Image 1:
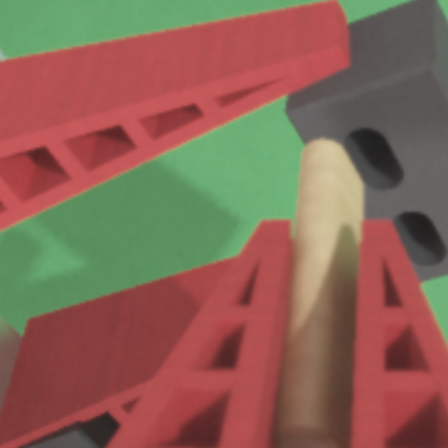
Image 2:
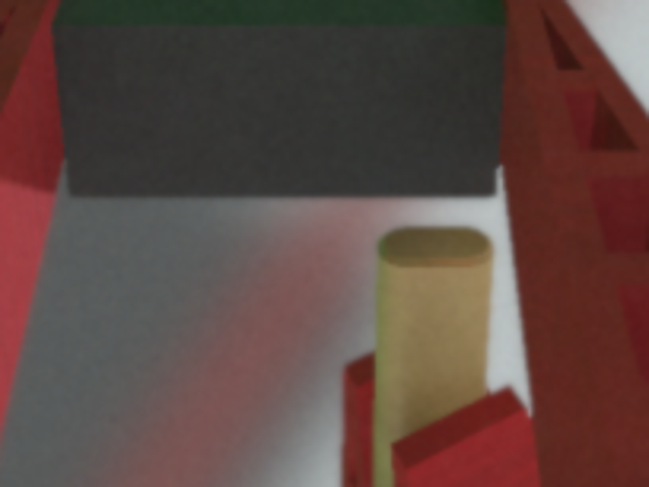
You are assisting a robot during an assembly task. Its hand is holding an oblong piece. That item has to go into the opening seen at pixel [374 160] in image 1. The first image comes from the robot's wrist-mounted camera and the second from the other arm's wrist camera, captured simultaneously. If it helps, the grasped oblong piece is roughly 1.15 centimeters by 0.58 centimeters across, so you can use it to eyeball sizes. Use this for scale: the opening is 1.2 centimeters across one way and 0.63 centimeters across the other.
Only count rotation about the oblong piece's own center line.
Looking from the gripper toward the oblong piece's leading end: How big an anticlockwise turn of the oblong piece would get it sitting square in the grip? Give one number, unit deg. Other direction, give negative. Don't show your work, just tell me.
-23.4

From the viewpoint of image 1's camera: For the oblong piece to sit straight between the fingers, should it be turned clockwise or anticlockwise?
clockwise

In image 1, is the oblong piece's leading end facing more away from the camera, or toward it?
away

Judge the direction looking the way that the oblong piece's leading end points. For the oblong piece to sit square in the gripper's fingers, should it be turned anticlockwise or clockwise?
clockwise

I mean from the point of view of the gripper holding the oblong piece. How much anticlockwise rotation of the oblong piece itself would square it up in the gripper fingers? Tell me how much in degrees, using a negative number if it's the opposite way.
-23.4

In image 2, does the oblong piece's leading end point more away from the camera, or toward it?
toward
